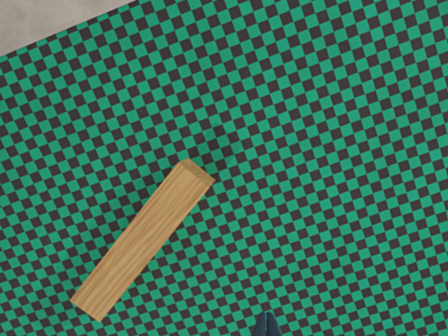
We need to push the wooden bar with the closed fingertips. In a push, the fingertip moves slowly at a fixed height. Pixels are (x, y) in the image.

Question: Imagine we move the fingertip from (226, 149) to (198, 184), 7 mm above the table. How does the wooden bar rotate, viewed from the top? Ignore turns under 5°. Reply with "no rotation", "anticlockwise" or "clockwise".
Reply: no rotation
